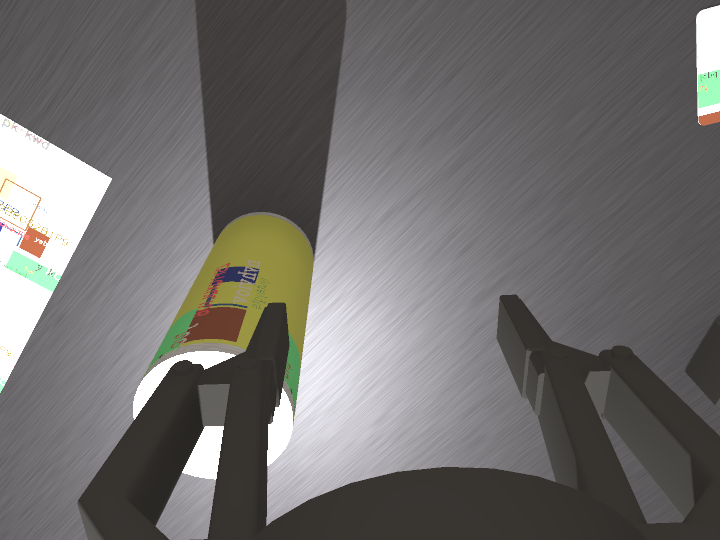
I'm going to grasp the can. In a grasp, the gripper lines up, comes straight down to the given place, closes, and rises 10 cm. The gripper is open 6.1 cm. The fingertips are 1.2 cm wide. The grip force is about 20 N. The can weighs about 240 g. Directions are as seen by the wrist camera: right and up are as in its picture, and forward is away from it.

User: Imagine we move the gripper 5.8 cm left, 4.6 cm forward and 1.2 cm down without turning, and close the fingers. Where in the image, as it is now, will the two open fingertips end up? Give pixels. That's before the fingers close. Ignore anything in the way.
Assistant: [144, 346] and [310, 341]

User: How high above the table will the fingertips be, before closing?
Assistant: 10.6 cm

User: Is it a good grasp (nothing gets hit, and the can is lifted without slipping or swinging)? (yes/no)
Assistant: yes

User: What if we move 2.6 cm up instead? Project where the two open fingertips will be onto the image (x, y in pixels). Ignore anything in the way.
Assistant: [287, 235] and [497, 228]

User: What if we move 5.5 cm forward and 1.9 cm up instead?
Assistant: [305, 262] and [464, 257]

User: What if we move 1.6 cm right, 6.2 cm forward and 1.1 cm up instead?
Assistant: [348, 282] and [503, 276]

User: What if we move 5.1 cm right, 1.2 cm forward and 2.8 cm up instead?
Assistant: [455, 230] and [651, 224]

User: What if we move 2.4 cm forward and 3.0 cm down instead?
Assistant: [295, 407] and [480, 401]

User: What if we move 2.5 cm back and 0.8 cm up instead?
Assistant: [277, 300] and [522, 292]

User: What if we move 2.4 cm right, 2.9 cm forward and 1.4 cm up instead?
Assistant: [370, 275] and [550, 269]

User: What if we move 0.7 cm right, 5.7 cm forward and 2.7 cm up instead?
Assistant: [323, 240] and [482, 235]
